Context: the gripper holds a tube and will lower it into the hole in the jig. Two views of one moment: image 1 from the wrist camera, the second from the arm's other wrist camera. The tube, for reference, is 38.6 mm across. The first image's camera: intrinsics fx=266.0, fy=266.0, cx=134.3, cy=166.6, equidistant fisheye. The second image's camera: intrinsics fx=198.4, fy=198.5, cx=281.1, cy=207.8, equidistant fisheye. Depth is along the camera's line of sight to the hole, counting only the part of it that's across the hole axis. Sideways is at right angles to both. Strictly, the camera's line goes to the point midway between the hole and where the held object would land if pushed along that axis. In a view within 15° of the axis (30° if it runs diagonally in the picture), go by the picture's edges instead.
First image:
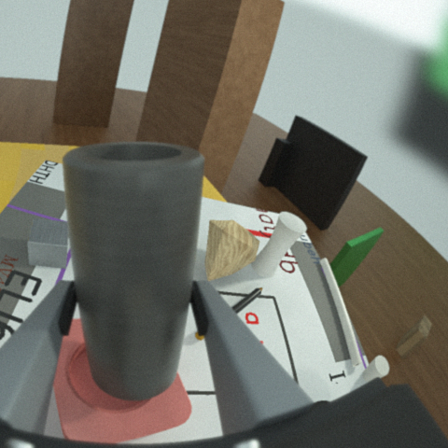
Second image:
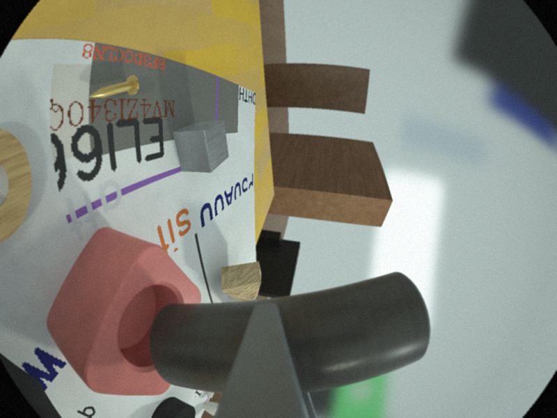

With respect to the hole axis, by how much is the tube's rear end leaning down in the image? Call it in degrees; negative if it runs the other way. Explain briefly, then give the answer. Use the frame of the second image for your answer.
Leading end at [179, 344]
50 mm back along its center line: [295, 344]
If it were straight, that would be at [294, 381]
The difference has a component of 35.2 px up in the image
At about 2.45 px/mm, that's 35.2 / 2.45 = 14.4 mm
Its rear end leans asin(14.4 / 50) = 17° that way, so its leading end points down in the image
Answer: -17

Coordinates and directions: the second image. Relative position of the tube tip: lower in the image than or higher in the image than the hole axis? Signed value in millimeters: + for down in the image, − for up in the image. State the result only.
1.5

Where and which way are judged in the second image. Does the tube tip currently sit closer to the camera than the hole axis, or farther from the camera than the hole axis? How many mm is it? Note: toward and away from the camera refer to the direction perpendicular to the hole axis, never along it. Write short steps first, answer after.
The second image: leading end at [179, 344], hole at [156, 329]
The first image: leading end at [133, 365], hole at [113, 369]
Let g be the gap along the axis, d the offset away from the second image's camera, and s the offset downward in the second image
s ≈ 1.5 mm
In the second image it looks 11.7 mm out along the axis: 0.81 g + 0.59 d - 0.01 s = 11.7
In the first image it looks 7.0 mm across the axis (right is positive): 0.83 d + 0.56 s = 7.0
Solving: g = 9.1 mm, d = 7.4 mm
Answer: 7.4 mm farther

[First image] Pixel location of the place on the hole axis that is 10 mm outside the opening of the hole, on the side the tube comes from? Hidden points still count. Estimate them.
[117, 363]

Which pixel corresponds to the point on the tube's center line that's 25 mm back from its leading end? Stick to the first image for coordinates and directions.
[133, 330]

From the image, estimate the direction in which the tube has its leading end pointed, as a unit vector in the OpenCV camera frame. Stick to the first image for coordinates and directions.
[0.00, 0.97, 0.23]

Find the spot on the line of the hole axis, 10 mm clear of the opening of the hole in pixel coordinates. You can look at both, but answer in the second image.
[174, 338]

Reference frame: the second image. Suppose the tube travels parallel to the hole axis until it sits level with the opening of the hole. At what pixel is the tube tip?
[163, 336]

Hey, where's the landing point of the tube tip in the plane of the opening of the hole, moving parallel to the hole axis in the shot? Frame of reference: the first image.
[129, 370]

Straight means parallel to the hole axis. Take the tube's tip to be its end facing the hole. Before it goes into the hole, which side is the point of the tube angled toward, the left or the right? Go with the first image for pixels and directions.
It's angled toward the right.

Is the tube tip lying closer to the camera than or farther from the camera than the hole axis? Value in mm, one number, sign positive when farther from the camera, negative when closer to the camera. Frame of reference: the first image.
3.5
